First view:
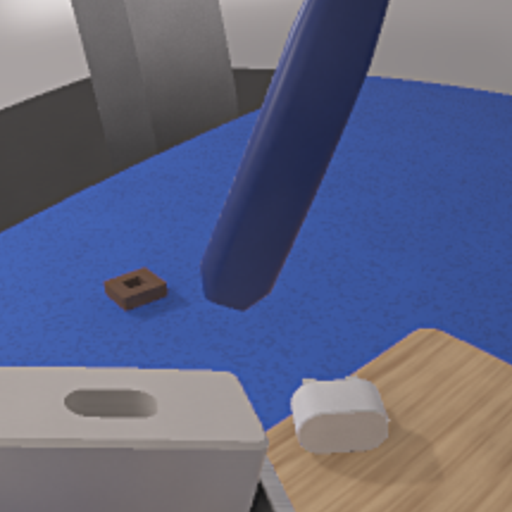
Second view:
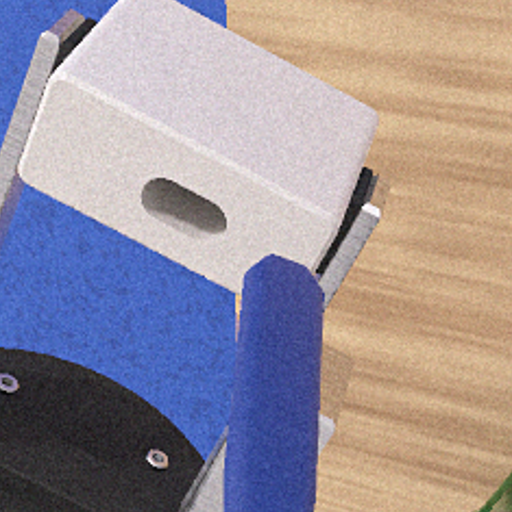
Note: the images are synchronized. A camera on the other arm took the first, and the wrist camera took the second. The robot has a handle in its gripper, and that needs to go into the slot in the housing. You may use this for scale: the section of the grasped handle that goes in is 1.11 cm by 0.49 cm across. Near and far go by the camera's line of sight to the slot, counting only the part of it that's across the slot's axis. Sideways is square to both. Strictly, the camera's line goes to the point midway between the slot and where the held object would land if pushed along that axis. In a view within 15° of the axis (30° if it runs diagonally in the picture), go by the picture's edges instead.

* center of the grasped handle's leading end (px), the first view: (224, 302)
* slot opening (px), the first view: (112, 403)
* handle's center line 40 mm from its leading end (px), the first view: (336, 34)
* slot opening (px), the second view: (183, 210)
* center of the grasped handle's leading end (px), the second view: (285, 267)
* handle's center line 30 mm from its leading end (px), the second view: (273, 433)
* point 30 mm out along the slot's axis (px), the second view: (117, 323)
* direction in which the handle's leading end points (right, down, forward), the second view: [0.06, -0.76, 0.64]
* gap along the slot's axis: 12.3 mm
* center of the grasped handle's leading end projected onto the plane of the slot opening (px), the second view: (304, 223)
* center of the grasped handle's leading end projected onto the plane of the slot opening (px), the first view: (211, 377)
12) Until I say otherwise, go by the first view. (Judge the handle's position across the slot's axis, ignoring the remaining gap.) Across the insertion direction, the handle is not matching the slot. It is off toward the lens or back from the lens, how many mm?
Back from the lens, 11.5 mm.
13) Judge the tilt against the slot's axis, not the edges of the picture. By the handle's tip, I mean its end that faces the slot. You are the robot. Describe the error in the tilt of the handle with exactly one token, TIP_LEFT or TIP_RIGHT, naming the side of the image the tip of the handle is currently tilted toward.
TIP_LEFT
